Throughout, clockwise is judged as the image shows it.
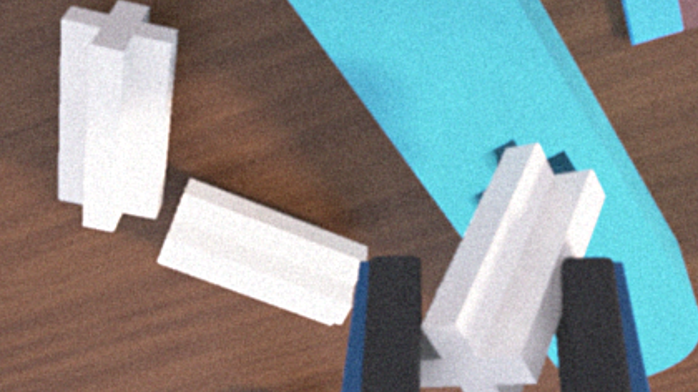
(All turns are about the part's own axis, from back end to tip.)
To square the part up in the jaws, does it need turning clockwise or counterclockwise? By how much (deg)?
28° clockwise

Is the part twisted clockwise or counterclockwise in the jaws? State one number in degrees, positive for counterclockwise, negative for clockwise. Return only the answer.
28
